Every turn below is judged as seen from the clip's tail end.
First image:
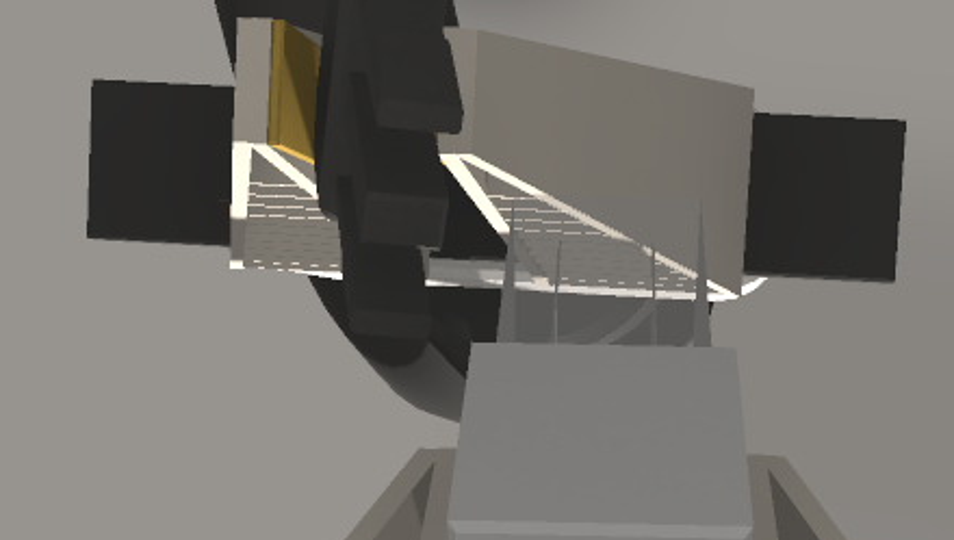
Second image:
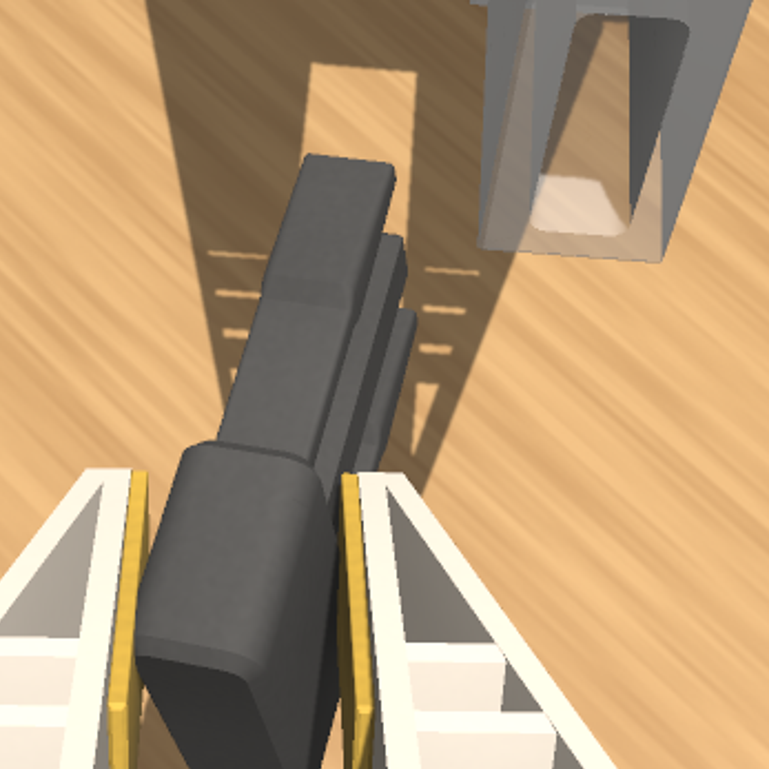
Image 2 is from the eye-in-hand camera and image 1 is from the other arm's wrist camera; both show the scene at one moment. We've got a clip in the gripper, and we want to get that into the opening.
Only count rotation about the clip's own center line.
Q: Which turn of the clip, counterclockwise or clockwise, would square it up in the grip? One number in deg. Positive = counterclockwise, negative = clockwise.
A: -10
